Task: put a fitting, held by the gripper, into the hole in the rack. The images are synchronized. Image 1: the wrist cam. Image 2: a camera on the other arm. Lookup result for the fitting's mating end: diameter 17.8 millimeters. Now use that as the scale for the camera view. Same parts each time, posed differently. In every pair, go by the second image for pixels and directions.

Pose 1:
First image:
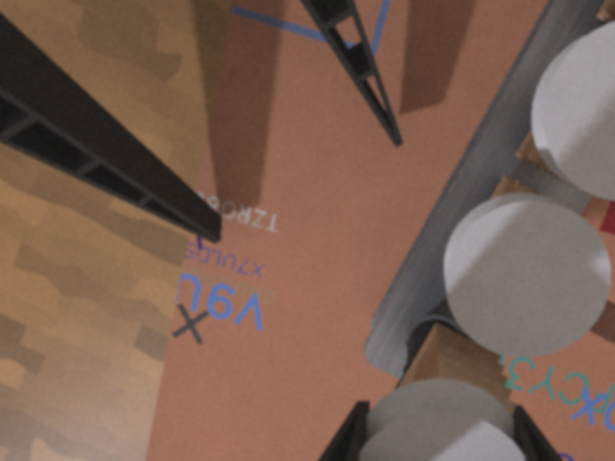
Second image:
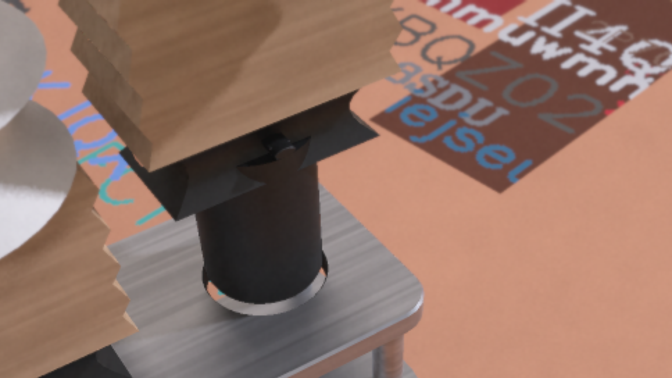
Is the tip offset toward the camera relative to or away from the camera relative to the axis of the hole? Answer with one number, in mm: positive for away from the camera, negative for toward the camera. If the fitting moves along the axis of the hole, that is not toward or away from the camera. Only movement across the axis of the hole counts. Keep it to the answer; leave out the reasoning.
0.0
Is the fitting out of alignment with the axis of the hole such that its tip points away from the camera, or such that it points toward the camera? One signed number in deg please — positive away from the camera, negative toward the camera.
0

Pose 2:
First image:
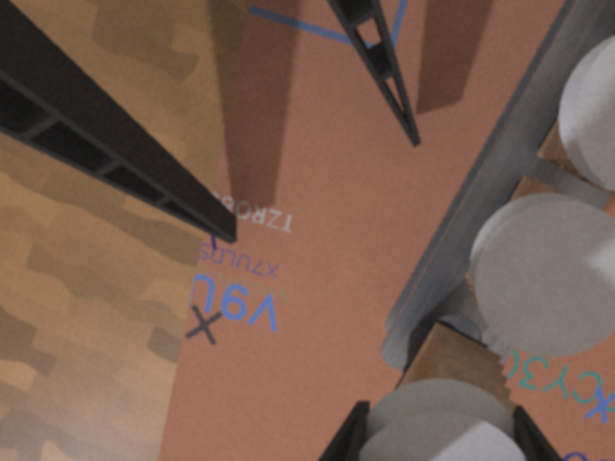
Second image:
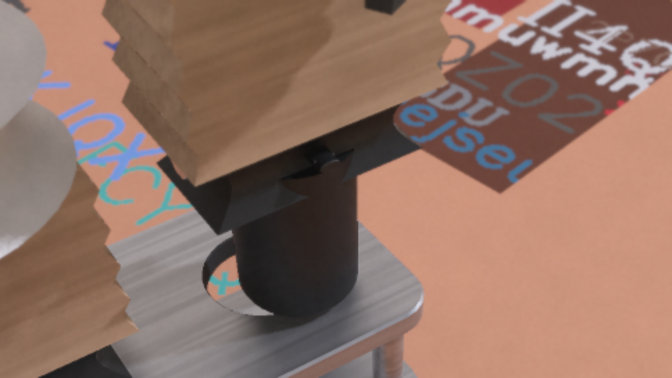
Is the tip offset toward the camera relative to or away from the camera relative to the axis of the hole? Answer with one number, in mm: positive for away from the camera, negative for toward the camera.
-3.5
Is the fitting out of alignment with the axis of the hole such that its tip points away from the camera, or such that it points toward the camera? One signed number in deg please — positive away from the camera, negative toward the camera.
0

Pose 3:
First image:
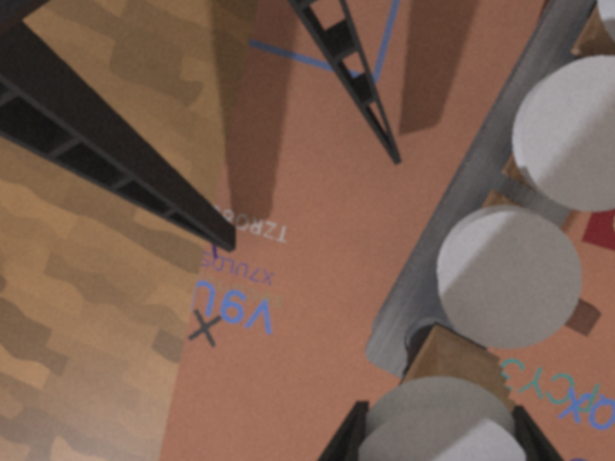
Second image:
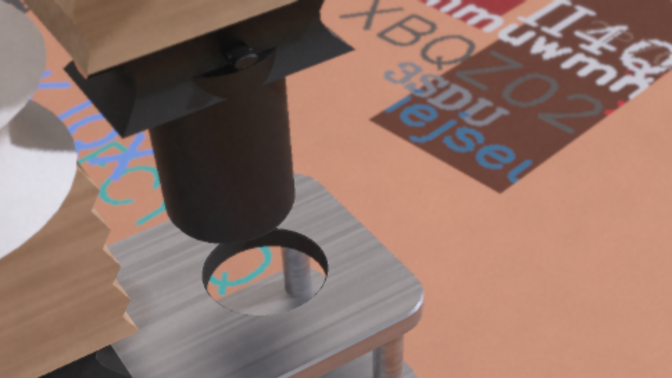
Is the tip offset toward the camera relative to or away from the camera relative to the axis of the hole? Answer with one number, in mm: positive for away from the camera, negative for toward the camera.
-2.8
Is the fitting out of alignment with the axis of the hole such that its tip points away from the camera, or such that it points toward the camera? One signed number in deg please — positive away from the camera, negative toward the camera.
0
